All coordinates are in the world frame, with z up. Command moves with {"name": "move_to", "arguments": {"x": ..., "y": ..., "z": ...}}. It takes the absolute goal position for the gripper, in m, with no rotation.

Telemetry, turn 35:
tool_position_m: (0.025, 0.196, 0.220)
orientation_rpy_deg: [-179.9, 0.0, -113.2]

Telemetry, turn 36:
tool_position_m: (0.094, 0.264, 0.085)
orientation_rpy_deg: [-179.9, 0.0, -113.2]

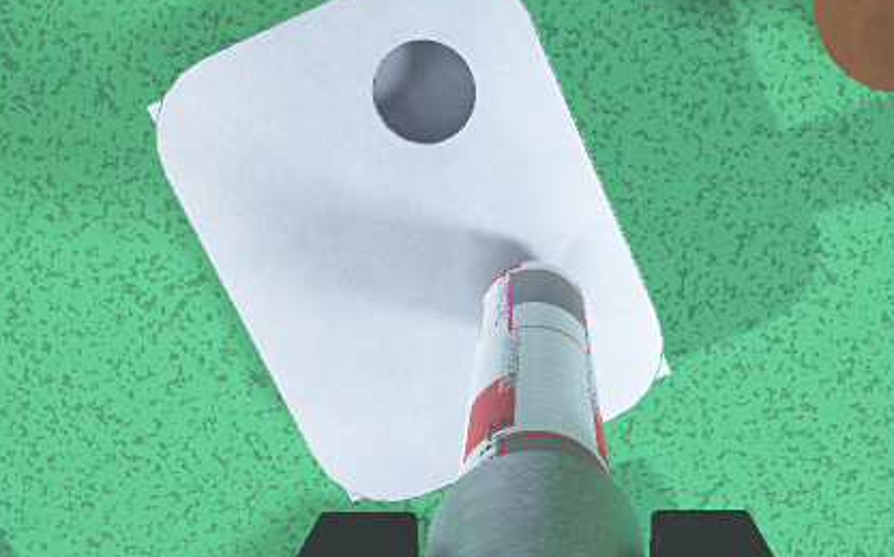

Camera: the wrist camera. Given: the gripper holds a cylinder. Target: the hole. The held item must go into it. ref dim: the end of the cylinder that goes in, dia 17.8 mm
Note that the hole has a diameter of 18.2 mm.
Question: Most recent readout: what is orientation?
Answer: [-179.9, 0.0, -113.2]
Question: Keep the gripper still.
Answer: {"name": "move_to", "arguments": {"x": 0.094, "y": 0.264, "z": 0.085}}
